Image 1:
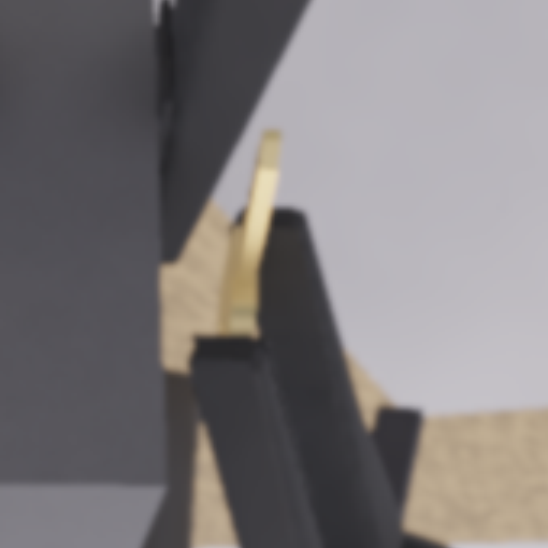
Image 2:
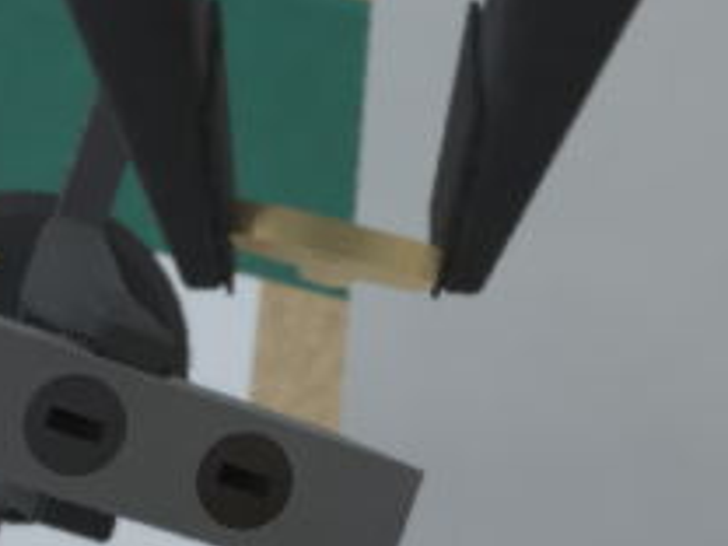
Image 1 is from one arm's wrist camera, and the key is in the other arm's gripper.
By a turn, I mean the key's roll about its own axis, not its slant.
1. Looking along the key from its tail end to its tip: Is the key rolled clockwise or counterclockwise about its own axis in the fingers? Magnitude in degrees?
clockwise, 13 deg
